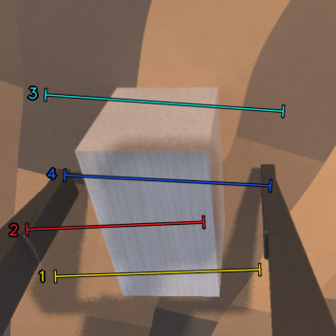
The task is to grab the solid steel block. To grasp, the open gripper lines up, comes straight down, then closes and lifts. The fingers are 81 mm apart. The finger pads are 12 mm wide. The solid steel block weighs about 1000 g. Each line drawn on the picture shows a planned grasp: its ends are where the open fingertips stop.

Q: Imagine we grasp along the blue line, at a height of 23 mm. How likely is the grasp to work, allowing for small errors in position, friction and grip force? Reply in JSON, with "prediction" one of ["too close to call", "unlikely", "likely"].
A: {"prediction": "likely"}
